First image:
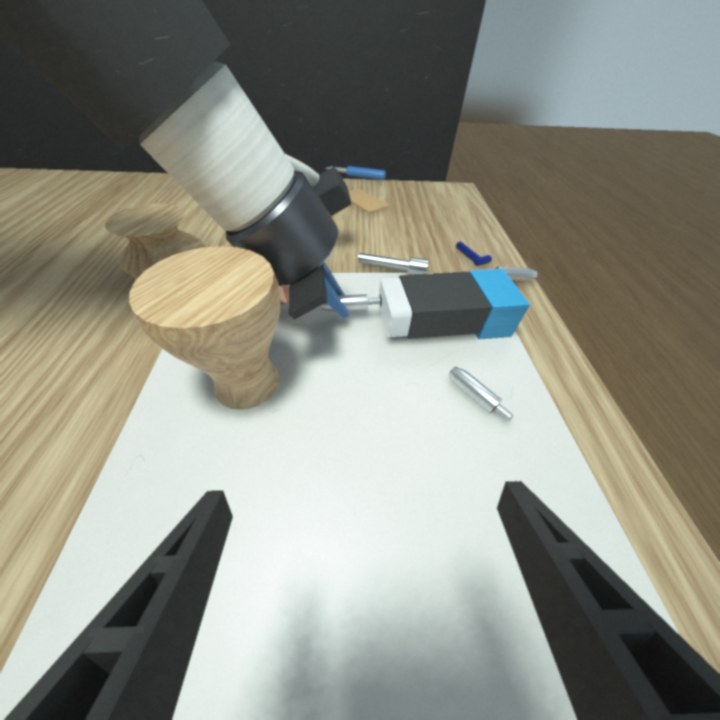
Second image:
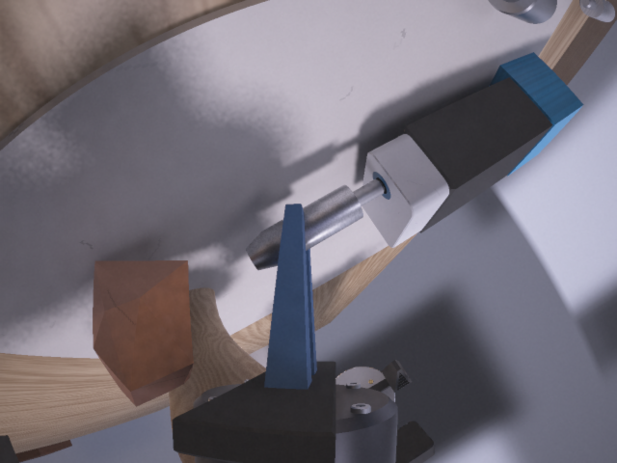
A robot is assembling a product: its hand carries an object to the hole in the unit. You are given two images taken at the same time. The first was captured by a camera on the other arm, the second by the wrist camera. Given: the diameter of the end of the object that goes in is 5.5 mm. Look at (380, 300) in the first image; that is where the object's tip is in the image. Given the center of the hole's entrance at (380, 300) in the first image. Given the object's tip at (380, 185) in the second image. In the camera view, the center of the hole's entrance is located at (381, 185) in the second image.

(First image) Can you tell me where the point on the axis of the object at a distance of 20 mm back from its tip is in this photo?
(355, 302)
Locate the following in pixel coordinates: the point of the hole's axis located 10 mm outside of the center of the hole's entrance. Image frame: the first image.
(368, 301)
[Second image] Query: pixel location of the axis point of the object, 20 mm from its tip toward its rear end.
(329, 215)
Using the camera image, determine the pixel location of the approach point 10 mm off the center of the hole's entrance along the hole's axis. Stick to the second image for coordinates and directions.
(356, 200)
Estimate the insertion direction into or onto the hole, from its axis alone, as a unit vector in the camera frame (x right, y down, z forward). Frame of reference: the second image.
[0.86, -0.50, 0.08]
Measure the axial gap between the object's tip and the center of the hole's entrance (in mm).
0.2 mm
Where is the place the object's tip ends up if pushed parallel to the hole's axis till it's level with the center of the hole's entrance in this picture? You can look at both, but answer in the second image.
(381, 185)
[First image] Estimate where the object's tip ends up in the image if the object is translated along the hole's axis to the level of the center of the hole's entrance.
(380, 300)
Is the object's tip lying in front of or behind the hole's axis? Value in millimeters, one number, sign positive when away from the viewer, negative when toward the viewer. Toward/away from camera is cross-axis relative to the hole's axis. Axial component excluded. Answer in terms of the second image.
0.0
